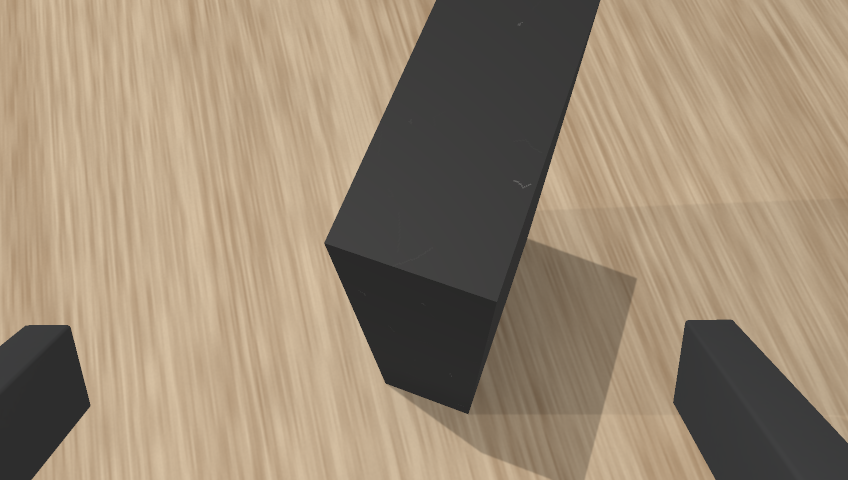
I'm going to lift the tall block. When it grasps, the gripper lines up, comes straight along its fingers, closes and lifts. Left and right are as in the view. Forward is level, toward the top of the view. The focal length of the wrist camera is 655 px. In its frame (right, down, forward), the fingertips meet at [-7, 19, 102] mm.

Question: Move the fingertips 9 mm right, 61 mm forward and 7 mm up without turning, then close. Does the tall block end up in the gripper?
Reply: Yes.
